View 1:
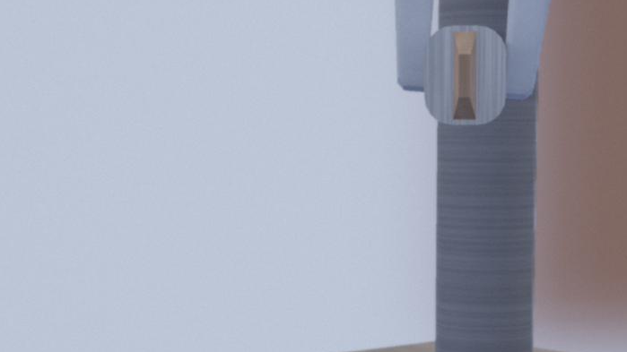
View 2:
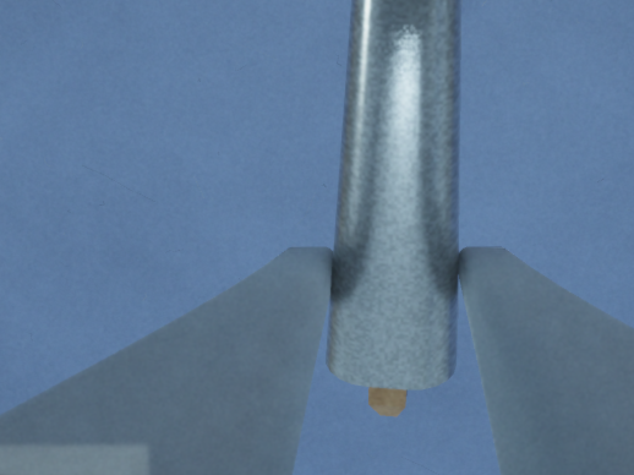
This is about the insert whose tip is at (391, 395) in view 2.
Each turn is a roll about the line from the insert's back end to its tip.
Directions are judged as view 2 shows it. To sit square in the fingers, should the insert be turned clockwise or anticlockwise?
Anticlockwise
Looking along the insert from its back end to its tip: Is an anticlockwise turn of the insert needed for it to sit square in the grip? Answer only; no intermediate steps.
Yes
